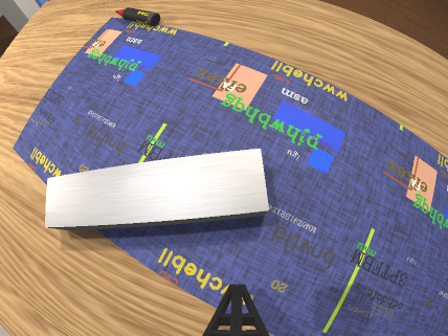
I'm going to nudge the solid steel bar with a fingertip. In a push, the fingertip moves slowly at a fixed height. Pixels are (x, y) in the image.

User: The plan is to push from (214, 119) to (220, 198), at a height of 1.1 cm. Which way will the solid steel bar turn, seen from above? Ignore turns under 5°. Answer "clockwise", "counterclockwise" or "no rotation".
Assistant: clockwise
